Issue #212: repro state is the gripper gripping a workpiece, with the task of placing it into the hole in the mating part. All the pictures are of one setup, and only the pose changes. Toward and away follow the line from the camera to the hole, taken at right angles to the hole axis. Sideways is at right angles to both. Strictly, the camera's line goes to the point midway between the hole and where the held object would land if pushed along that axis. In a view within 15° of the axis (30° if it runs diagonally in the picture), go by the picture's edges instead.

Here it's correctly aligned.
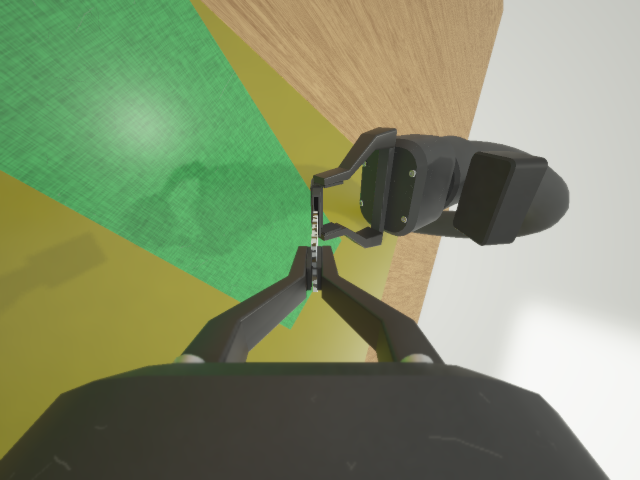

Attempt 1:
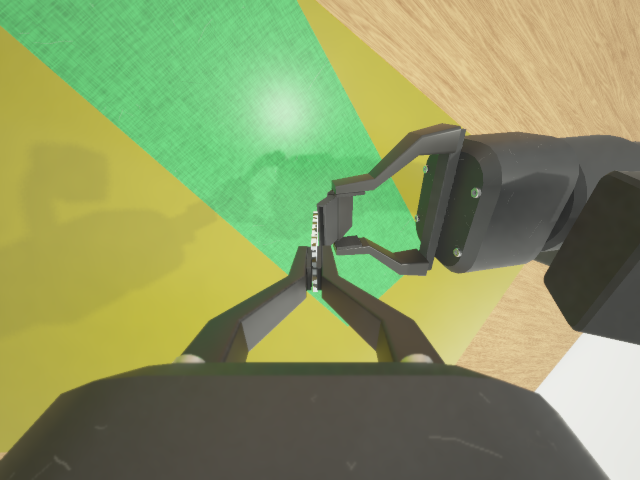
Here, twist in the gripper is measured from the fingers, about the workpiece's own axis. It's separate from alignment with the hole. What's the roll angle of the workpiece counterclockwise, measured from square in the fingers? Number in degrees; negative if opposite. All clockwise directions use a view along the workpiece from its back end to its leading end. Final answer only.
0
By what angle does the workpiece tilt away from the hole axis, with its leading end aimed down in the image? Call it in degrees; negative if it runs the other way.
-19
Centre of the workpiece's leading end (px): (315, 232)
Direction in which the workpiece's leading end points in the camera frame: [0.00, -0.49, 0.87]

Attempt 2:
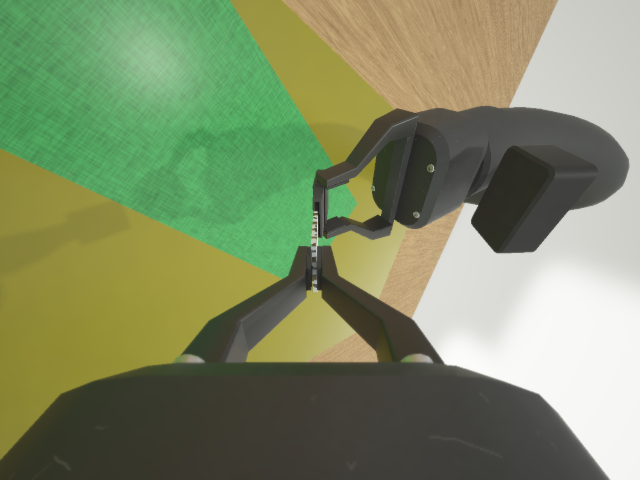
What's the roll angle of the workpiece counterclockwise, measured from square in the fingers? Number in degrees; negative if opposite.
0
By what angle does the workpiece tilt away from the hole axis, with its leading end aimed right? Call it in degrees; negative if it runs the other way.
-3
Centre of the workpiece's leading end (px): (315, 232)
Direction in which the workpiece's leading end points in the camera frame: [0.00, -0.49, 0.87]

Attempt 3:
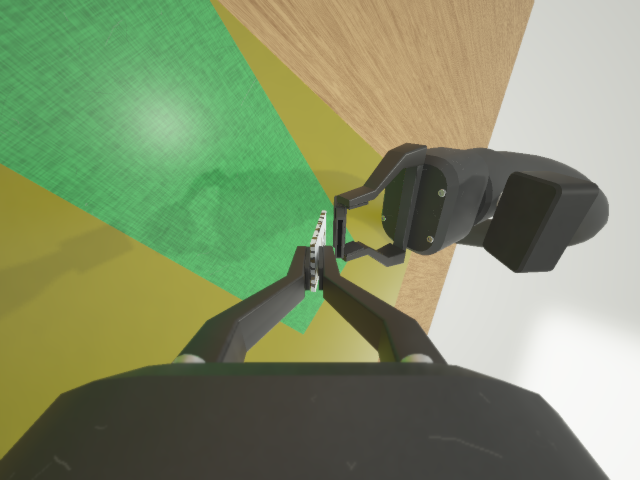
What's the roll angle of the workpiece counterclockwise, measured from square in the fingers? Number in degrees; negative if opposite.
-1
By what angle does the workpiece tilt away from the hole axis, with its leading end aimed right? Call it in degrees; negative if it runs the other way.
+5
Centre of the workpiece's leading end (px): (323, 231)
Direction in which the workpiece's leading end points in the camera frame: [0.15, -0.50, 0.85]

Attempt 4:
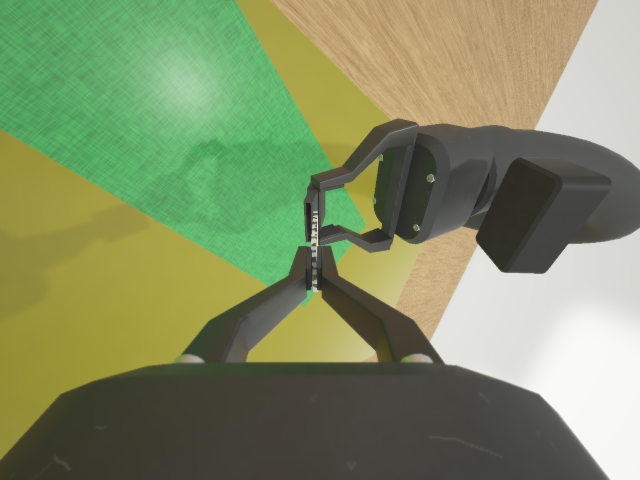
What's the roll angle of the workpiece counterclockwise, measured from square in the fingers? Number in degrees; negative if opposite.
0
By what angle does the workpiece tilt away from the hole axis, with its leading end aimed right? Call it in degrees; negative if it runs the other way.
-7
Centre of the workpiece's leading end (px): (315, 232)
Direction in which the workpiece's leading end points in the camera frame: [0.00, -0.49, 0.87]

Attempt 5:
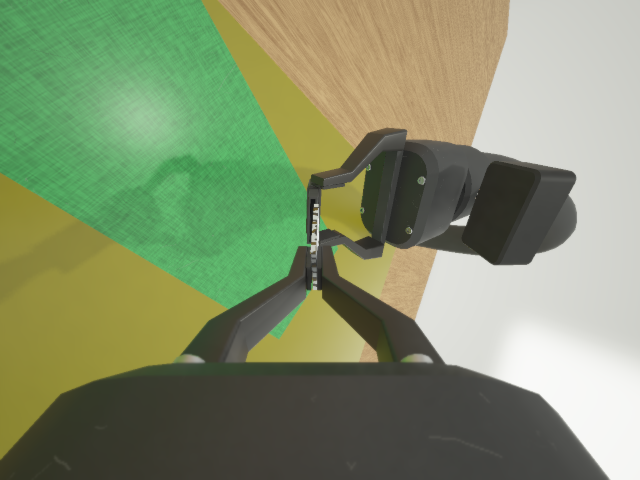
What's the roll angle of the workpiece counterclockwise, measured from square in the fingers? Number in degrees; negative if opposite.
0
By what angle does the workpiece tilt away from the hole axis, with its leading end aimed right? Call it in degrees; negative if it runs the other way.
-2
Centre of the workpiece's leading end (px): (316, 223)
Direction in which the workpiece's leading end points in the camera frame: [0.02, -0.68, 0.74]

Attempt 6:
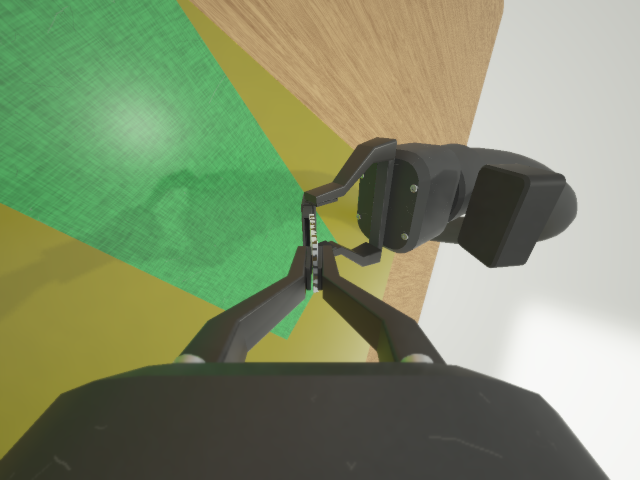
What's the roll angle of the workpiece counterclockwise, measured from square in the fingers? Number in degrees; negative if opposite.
0
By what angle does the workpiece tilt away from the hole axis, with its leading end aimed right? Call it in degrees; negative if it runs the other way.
-4
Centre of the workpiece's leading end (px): (312, 235)
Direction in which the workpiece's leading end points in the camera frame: [-0.07, -0.42, 0.90]

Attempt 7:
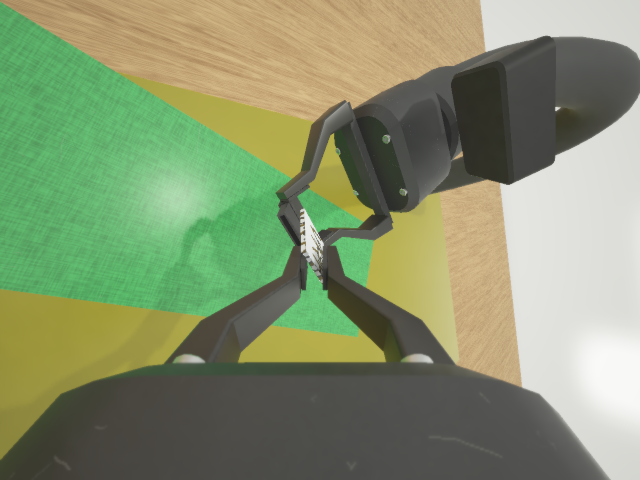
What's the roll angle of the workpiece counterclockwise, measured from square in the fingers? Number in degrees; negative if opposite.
+23
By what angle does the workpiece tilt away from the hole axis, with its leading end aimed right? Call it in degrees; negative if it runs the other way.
-6
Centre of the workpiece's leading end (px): (312, 227)
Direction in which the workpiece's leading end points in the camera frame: [-0.08, -0.59, 0.80]
